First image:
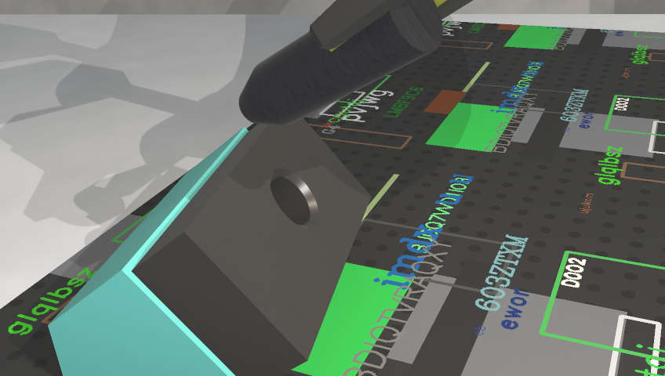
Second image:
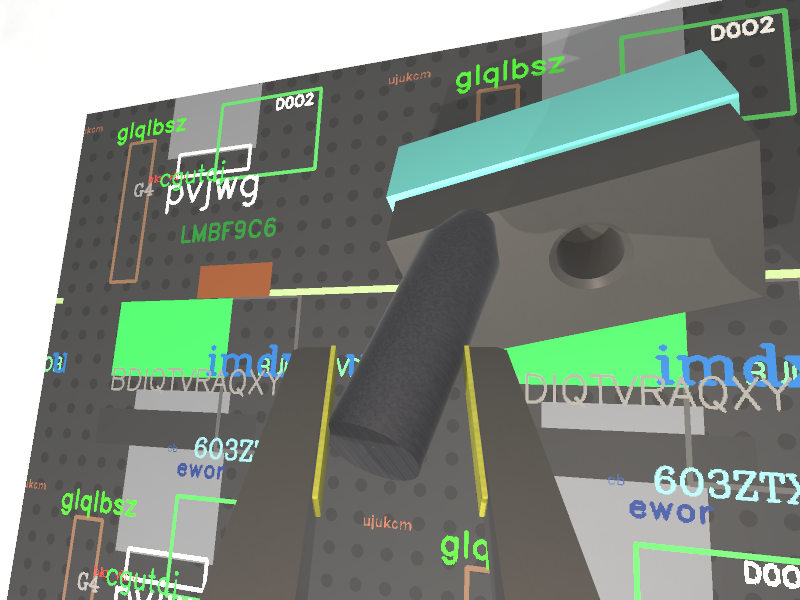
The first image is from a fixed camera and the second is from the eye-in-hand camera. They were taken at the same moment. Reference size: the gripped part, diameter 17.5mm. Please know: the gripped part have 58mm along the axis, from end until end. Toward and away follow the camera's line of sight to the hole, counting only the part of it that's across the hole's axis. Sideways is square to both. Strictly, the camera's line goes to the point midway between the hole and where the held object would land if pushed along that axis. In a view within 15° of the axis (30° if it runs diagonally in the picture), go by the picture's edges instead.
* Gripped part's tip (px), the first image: (253, 106)
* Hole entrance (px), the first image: (294, 197)
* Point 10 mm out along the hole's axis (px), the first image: (317, 181)
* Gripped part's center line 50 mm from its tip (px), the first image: (389, 28)
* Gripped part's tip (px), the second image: (474, 226)
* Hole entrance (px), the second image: (590, 256)
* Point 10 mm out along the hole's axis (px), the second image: (596, 279)
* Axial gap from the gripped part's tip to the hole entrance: 22.8 mm
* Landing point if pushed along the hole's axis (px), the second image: (475, 177)
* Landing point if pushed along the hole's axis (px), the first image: (198, 151)
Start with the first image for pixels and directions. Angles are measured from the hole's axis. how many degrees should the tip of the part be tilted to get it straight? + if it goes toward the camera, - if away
+18°
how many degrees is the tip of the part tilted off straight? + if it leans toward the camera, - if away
-18°
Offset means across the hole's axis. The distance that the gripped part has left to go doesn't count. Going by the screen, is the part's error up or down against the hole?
The error is up on the screen.
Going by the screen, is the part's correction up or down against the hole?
The correction is down on the screen.
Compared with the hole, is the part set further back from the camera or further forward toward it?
Further forward
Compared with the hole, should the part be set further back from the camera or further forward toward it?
Further back
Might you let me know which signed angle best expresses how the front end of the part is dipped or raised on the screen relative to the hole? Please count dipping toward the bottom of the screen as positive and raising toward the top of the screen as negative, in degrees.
-8°
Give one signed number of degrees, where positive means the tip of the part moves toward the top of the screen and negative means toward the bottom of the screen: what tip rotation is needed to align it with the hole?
-8
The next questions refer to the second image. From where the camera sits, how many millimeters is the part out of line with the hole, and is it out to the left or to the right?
26.5 mm, to the left
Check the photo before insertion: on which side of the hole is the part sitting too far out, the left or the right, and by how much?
The left, 26.5 mm
